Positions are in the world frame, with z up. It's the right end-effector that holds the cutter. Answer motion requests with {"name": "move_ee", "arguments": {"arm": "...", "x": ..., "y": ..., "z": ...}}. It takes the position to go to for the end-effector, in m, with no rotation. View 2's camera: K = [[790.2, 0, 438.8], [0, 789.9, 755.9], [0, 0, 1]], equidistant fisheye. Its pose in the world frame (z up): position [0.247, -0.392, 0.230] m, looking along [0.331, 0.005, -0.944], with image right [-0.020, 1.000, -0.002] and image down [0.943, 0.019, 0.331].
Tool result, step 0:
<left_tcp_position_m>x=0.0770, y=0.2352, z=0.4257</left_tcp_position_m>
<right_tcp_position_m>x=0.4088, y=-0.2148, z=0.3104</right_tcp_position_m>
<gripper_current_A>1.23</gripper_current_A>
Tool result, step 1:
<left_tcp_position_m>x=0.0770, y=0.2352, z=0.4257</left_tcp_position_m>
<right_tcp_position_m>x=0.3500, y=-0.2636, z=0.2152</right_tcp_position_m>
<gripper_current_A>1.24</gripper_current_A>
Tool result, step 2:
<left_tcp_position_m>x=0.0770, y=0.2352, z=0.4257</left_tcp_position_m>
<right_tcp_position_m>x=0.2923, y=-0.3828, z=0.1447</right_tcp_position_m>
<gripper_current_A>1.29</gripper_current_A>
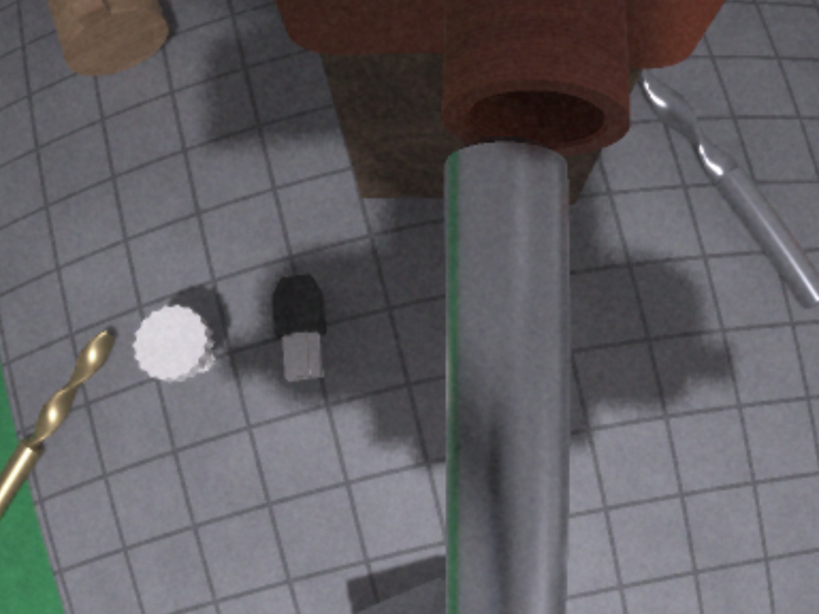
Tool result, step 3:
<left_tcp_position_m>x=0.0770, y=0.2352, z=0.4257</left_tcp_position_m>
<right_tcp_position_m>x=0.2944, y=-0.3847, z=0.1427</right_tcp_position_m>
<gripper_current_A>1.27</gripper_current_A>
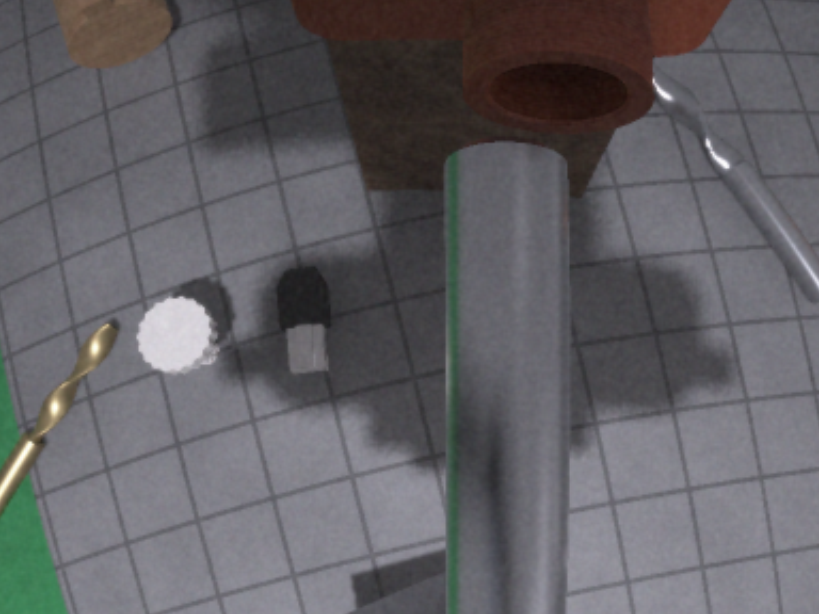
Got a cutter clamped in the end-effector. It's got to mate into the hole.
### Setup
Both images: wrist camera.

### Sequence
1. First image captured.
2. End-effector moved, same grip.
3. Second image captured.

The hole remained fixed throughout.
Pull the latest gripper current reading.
1.27 A
